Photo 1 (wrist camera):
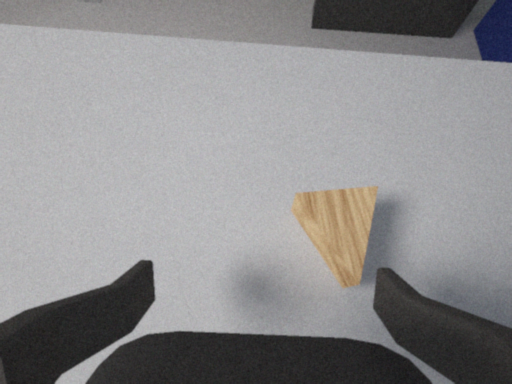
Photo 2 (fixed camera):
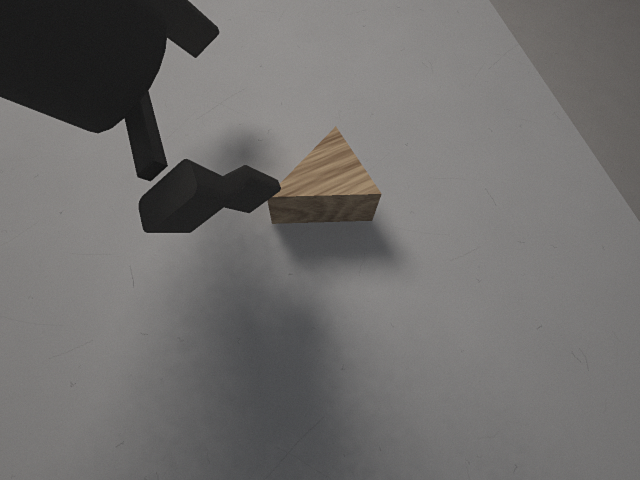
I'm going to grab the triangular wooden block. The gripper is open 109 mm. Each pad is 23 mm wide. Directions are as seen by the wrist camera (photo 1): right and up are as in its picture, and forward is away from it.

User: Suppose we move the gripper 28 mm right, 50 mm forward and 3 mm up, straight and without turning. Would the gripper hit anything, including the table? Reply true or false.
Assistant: true

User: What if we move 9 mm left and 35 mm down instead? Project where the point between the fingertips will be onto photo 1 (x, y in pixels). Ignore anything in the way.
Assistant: (245, 355)

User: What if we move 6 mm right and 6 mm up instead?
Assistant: (275, 273)
